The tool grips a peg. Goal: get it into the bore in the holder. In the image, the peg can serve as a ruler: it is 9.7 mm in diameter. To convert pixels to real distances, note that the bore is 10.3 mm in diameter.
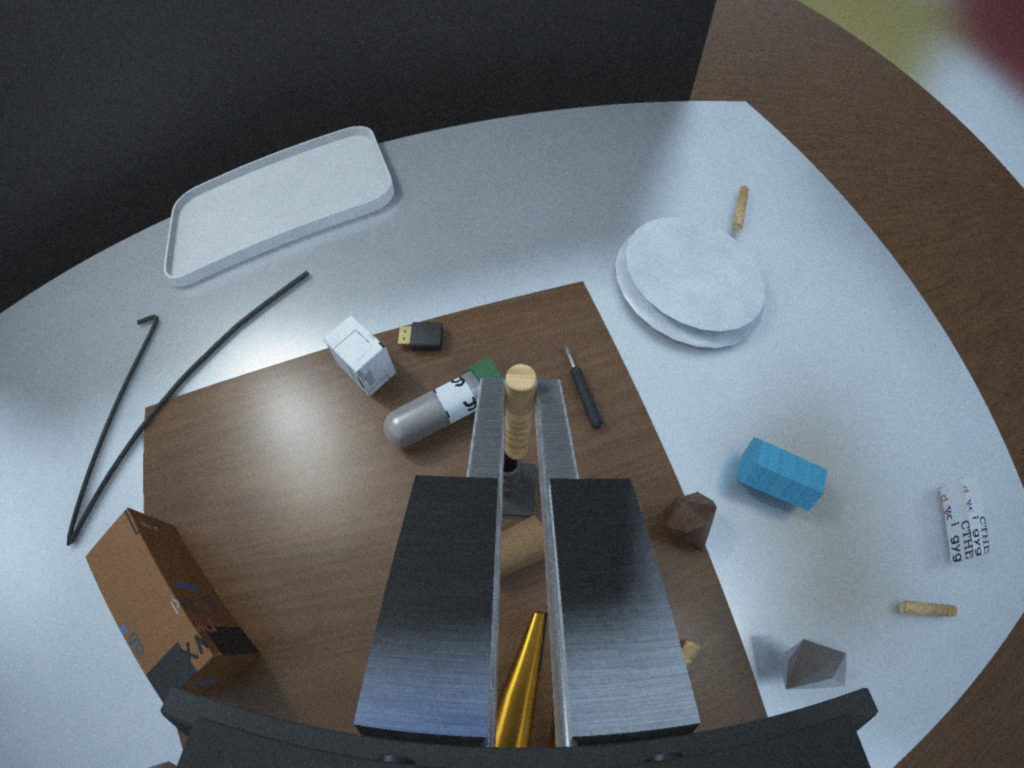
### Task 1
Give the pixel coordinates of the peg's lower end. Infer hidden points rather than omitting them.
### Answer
[516, 449]
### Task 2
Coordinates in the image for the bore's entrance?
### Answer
[507, 462]
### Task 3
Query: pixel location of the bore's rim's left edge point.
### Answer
[497, 462]
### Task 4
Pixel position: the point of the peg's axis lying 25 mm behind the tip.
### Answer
[517, 428]
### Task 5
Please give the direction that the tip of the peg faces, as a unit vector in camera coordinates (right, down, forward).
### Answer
[-0.01, 0.47, 0.88]
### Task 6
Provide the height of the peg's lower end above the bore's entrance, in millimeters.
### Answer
36.3
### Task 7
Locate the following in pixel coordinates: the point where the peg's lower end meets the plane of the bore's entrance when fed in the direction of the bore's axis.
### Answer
[514, 472]
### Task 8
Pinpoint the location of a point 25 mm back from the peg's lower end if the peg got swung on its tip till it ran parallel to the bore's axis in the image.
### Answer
[517, 428]
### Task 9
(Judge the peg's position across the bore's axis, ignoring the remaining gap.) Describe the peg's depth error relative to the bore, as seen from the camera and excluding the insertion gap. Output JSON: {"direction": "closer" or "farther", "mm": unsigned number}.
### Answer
{"direction": "closer", "mm": 5.1}
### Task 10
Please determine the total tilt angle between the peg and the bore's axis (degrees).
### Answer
1
